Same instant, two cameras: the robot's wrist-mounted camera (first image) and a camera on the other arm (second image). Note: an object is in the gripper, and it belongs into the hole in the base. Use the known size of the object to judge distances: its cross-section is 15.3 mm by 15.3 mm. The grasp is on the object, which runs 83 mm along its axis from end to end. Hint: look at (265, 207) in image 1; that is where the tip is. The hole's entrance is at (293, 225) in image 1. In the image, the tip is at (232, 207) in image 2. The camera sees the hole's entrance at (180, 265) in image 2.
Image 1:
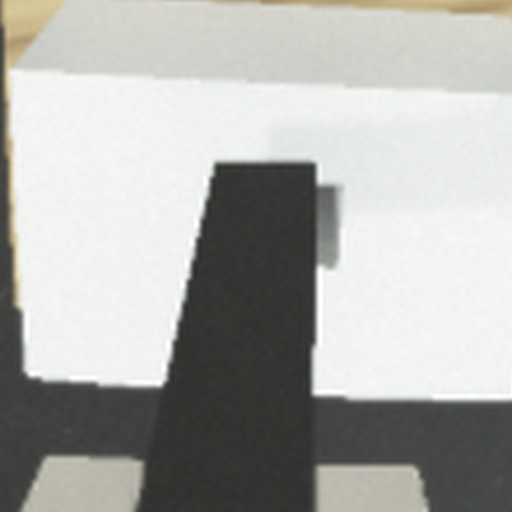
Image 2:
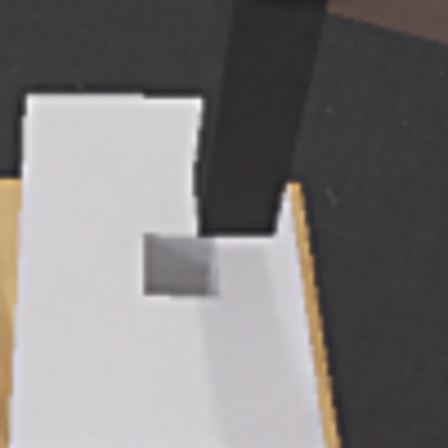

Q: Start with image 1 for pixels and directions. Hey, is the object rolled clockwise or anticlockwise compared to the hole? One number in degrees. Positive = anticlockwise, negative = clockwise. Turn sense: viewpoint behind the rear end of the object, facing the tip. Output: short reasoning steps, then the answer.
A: Across its tip, its midline runs from (215, 206) to (316, 208)
Matched to the hole, that would run from (215, 204) to (316, 210)
So it's rolled about 2° anticlockwise
Answer: 2
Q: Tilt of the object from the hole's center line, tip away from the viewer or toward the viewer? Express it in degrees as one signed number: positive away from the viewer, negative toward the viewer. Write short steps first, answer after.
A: If it were straight, the object would be seen about 25° from end-on
It's seen about 25° from end-on
Its rear end leans 25 - 25 = 0°
Answer: 0
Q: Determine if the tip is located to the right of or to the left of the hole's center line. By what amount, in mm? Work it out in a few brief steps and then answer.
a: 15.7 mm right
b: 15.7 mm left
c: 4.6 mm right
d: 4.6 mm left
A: Tip at (265, 207), hole at (293, 225)
Gap along the axis ≈ 14.0 mm
Pushed straight in, it lands at (269, 171)
Its miss has a component of 28.3 px to the left
Scale that way ≈ 6.12 px/mm
Offset = 28.3 / 6.12 = 4.6 mm
Answer: d
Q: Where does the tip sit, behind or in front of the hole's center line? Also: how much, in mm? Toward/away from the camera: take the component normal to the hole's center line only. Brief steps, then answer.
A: Image 1: tip at (265, 207), hole at (293, 225)
Image 2: tip at (232, 207), hole at (180, 265)
Let g be the gap along the axis, d the offset away from image 1's camera, and s the offset to the right in image 1
s ≈ -4.6 mm
In image 1 it looks -2.6 mm out along the axis: 0.43 g + 0.9 d + 0.02 s = -2.6
In image 2 it looks 12.9 mm out along the axis: 0.57 g - 0.11 d - 0.81 s = 12.9
Solving: g = 14.2 mm, d = -9.6 mm
Answer: 9.6 mm in front
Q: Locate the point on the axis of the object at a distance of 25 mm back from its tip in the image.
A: (257, 286)
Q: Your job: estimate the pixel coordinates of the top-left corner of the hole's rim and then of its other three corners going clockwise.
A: (248, 180), (343, 184), (338, 269), (245, 265)
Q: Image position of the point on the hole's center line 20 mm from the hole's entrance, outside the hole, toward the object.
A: (291, 283)
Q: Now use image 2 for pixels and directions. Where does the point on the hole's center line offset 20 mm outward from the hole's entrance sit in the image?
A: (188, 206)
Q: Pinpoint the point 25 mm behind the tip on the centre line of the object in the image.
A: (247, 125)
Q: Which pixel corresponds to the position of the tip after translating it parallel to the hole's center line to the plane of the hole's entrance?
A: (225, 248)
